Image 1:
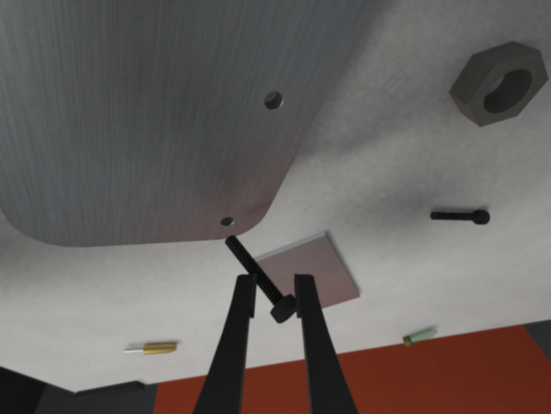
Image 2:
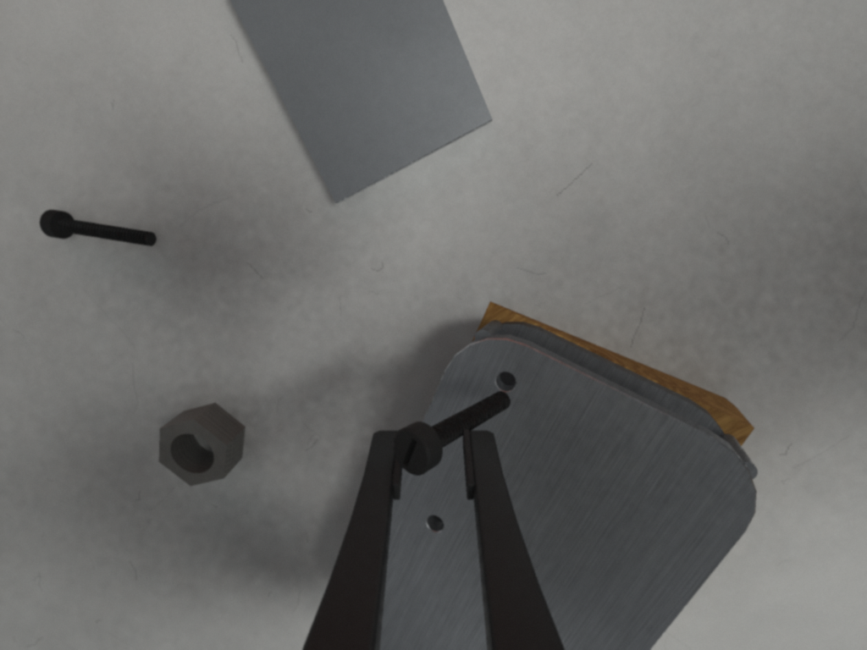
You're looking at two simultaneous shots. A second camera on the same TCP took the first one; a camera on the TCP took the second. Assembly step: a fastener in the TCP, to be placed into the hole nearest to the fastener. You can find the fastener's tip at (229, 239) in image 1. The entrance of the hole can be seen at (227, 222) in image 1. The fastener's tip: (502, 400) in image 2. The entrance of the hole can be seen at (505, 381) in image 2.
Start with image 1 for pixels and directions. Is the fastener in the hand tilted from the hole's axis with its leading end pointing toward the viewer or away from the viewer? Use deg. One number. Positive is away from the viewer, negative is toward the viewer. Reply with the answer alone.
-1
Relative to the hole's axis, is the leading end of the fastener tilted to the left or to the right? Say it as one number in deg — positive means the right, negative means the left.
-17
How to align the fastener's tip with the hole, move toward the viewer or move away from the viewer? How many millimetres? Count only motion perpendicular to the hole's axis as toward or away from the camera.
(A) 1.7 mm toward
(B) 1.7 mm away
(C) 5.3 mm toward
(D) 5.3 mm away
B
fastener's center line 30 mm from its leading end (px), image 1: (277, 299)
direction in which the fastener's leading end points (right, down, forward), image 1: [-0.61, -0.61, 0.50]
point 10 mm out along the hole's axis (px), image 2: (498, 393)
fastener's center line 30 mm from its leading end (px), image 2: (429, 441)
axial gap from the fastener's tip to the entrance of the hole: 9.9 mm
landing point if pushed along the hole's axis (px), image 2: (509, 388)
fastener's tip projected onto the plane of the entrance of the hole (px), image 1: (224, 220)
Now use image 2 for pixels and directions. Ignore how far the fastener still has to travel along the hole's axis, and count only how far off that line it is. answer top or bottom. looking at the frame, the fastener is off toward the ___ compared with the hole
bottom
